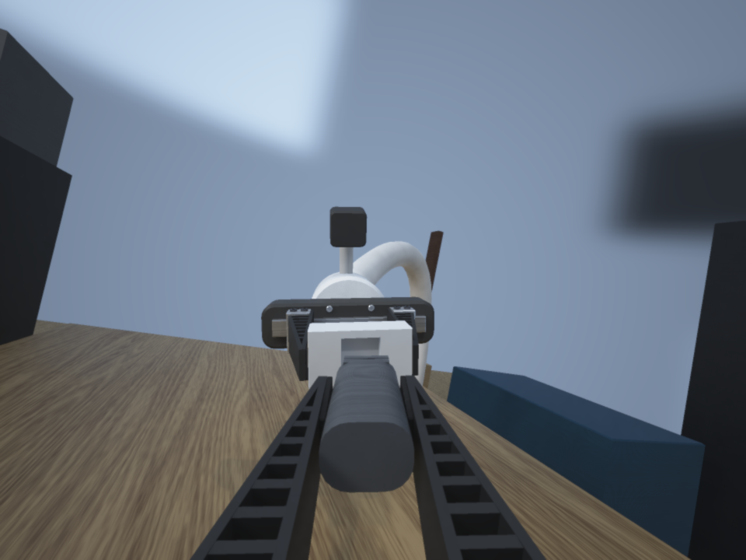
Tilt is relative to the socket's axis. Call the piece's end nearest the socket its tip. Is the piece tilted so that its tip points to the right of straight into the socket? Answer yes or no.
yes
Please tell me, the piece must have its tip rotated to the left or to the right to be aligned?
To the left.
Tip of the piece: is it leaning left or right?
Right.
